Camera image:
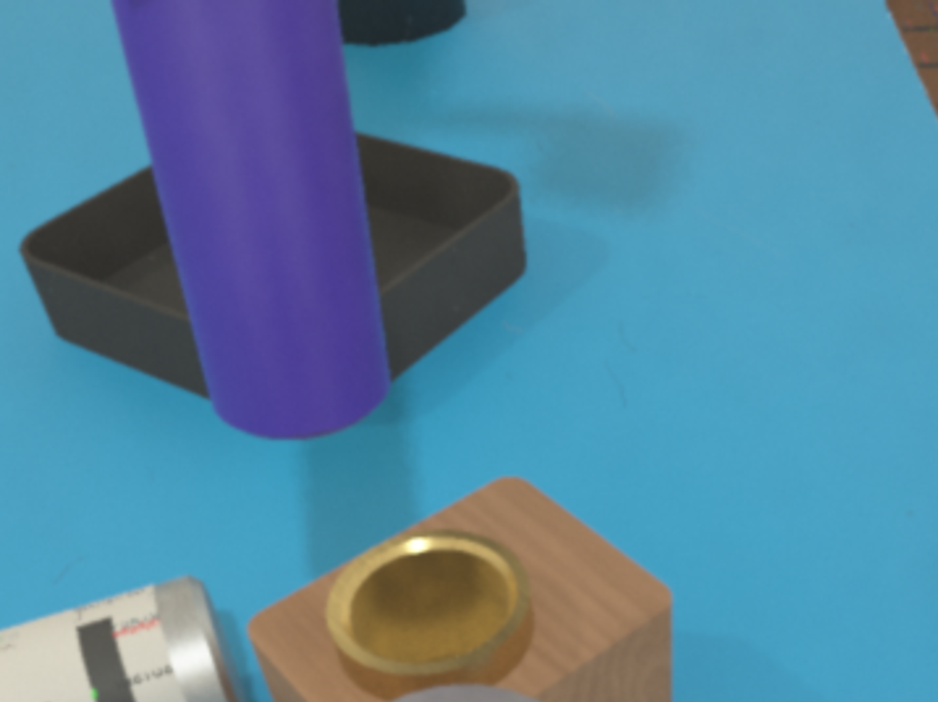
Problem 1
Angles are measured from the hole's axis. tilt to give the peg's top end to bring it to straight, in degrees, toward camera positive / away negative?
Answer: +6°
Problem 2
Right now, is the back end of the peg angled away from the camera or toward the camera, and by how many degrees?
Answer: Away from the camera, 6 degrees
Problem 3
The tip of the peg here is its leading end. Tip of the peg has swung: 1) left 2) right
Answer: 1
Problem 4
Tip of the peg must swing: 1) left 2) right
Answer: 2
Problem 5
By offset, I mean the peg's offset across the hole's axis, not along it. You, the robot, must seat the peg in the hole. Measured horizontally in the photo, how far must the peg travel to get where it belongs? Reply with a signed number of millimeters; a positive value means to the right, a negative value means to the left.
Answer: +13 mm
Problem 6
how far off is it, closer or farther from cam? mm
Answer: farther, 6 mm
